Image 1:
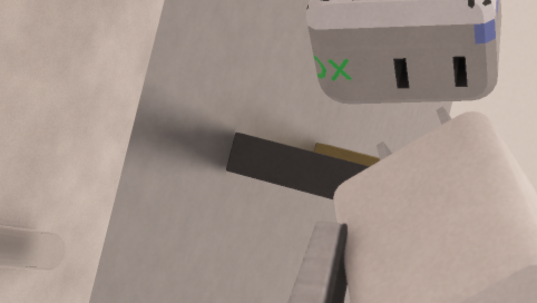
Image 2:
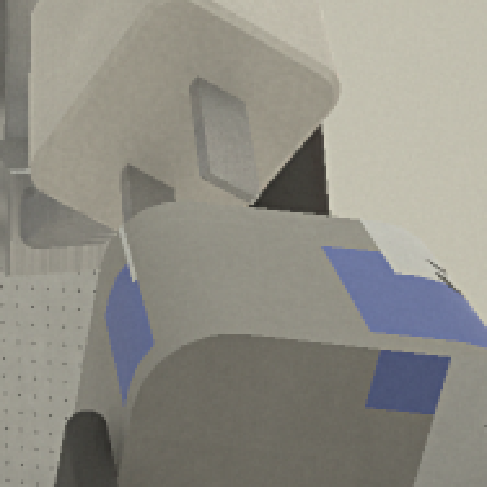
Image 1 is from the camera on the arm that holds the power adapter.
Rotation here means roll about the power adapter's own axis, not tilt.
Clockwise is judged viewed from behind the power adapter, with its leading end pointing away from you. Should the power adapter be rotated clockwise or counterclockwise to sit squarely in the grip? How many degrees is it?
31° clockwise
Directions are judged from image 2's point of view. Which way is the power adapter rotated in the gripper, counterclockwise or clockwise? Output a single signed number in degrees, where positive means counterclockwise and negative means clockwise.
-31
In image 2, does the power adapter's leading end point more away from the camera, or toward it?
toward
